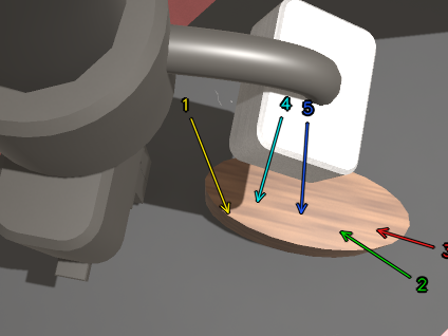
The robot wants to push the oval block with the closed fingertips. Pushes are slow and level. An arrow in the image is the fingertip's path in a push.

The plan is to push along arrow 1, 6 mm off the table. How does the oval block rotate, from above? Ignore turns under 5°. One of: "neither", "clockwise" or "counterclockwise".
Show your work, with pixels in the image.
The push goes from [191, 118] to [228, 212].
In the image, it goes mostly down.
The center of mass is at [300, 208]. Projected to the push's height, it's at [296, 212].
The push's line passes left of the center of mass.
Pushing down, left of the center of mass, turns it counterclockwise.
Answer: counterclockwise
